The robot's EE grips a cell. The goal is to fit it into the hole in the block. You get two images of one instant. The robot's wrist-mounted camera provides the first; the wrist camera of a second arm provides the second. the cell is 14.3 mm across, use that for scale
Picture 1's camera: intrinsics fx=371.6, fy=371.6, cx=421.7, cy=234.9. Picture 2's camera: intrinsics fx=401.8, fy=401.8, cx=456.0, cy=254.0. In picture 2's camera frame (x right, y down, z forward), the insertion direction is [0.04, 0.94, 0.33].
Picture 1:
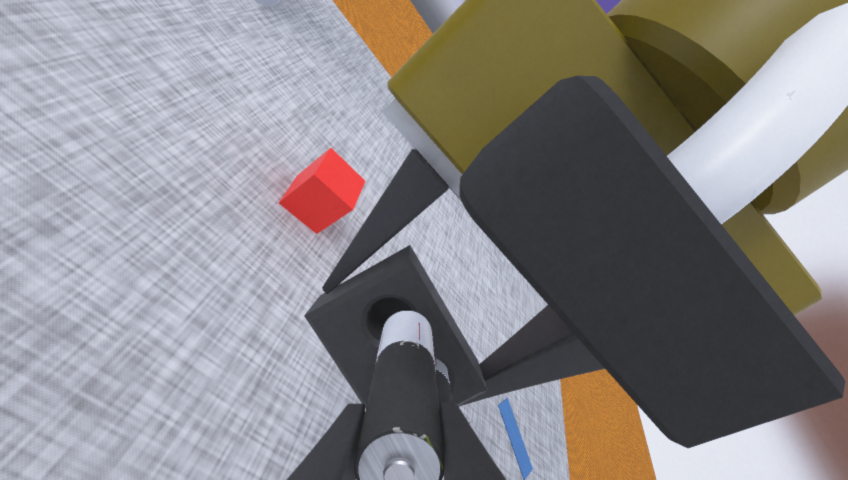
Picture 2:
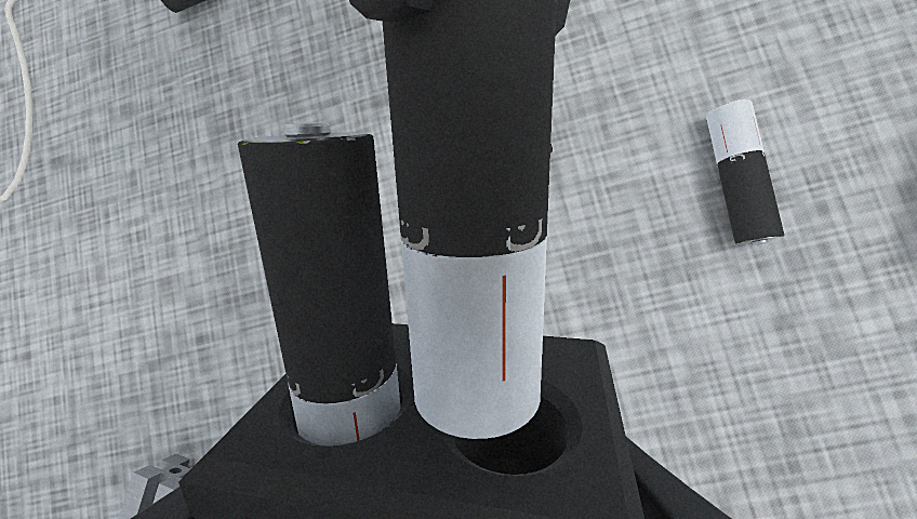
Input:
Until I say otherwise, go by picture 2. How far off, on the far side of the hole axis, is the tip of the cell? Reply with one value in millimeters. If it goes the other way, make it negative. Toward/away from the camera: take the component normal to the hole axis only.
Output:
-3.9
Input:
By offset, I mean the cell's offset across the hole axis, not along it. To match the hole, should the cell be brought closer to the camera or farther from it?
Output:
Farther
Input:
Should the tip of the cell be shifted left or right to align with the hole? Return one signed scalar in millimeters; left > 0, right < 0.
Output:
-3.8
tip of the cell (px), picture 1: (407, 333)
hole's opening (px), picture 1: (390, 322)
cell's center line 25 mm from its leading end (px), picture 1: (404, 381)
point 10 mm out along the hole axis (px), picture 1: (387, 336)
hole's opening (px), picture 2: (508, 415)
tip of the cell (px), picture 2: (476, 393)
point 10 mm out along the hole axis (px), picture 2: (509, 348)
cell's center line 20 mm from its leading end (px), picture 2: (473, 226)
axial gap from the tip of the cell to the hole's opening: 6.4 mm
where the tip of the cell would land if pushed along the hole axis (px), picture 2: (477, 437)
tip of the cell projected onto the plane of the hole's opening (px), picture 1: (407, 324)
